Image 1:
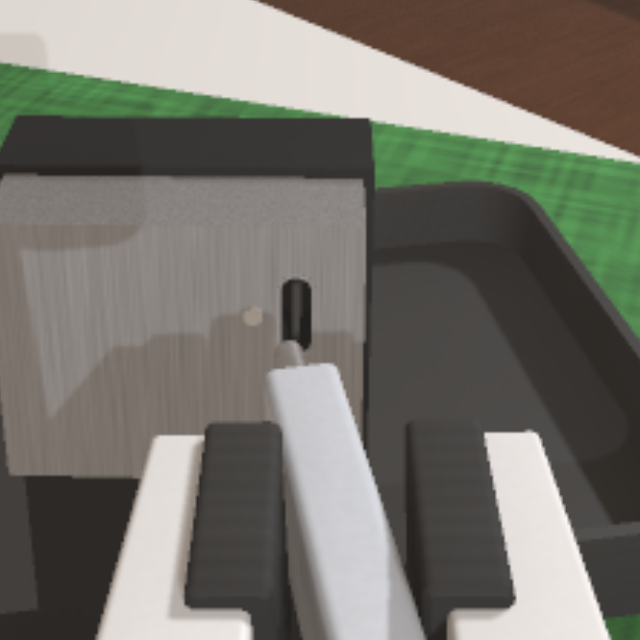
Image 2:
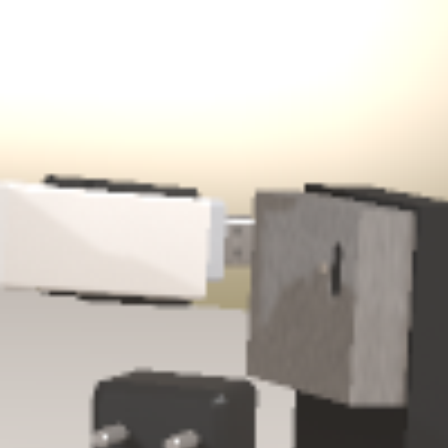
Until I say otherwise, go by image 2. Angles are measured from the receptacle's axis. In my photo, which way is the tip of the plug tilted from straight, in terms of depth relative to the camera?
Away from the camera
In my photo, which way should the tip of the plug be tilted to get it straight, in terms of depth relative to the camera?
Toward the camera
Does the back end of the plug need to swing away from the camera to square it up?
Yes
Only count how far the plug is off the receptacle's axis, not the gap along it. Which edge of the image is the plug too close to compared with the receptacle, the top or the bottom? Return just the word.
top
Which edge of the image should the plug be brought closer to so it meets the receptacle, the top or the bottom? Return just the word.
bottom
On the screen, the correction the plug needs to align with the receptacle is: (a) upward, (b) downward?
(b) downward
